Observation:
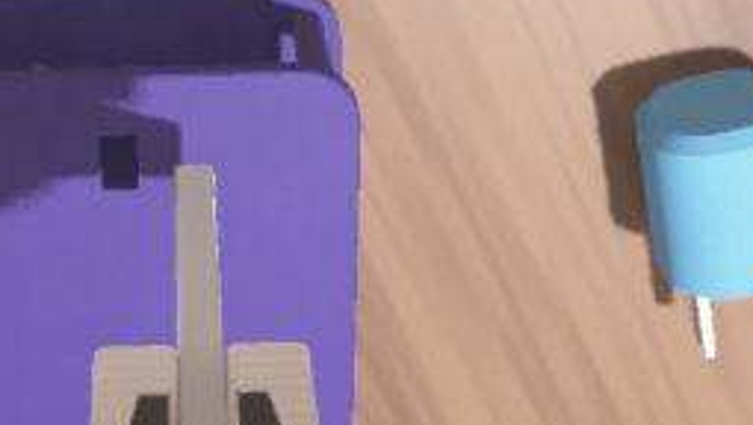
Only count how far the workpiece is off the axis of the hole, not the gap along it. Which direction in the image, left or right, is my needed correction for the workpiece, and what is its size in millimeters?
Left, 10.5 mm

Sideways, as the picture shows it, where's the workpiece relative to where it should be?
Too far right

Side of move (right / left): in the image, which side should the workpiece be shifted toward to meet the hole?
Left

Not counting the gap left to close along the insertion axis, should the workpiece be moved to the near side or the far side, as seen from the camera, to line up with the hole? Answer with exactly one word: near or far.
far

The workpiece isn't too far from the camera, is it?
No, it isn't.

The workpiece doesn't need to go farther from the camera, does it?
Yes, it does.
